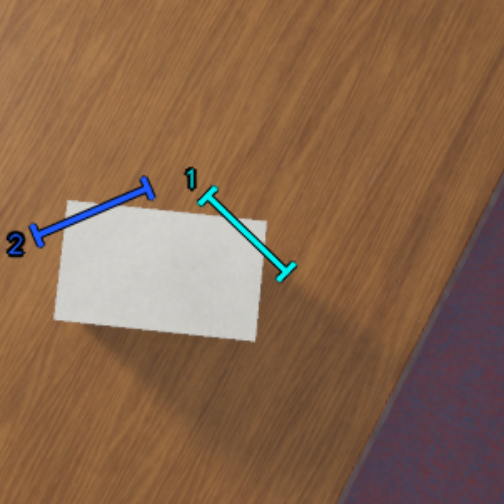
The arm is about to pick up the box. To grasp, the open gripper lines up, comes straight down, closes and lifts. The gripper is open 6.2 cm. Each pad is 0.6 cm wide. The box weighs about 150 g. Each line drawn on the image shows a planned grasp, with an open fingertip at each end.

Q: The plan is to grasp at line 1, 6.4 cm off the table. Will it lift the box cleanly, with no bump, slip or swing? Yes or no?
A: No
